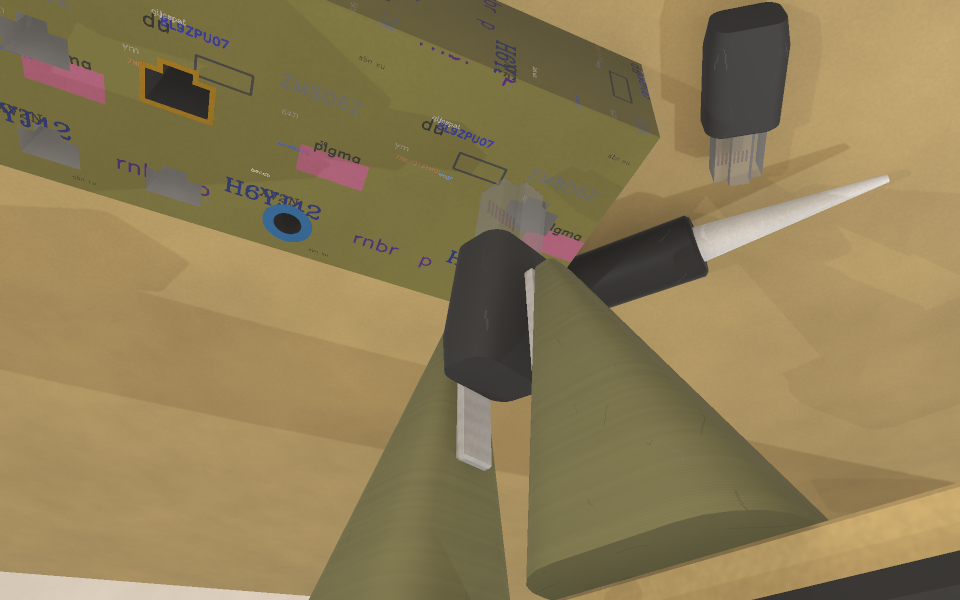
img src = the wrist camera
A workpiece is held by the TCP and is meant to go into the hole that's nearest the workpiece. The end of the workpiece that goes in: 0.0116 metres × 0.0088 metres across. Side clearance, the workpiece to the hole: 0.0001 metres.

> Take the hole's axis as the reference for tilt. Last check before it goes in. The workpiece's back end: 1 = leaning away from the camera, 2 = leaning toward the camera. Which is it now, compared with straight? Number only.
1
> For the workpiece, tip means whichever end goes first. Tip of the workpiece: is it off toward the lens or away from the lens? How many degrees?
Toward the lens, 8.1°
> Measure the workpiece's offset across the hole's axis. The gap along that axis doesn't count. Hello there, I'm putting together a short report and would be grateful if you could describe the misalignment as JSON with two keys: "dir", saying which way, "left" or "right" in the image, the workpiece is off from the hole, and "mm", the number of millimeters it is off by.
{"dir": "left", "mm": 3.2}
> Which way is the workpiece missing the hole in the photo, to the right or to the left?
It's missing it to the left.
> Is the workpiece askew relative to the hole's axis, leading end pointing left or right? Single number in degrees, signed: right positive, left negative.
4.5
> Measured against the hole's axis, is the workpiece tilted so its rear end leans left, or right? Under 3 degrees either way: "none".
left
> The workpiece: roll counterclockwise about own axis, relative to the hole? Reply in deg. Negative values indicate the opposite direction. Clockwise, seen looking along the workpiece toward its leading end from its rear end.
-22.3
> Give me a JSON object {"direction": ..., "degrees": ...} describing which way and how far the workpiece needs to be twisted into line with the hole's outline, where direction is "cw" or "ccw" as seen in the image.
{"direction": "ccw", "degrees": 22.3}
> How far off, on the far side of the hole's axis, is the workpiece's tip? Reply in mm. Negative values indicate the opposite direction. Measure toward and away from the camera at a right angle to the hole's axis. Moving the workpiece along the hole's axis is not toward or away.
-14.4
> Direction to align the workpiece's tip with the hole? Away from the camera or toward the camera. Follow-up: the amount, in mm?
away, 14.4 mm
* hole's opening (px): [528, 218]
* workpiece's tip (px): [514, 200]
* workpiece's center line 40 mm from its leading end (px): [491, 377]
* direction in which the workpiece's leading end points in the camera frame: [0.12, -0.82, 0.56]
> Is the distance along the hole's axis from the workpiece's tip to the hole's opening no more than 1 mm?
no
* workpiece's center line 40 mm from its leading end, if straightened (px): [510, 359]
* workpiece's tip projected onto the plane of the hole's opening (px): [515, 165]
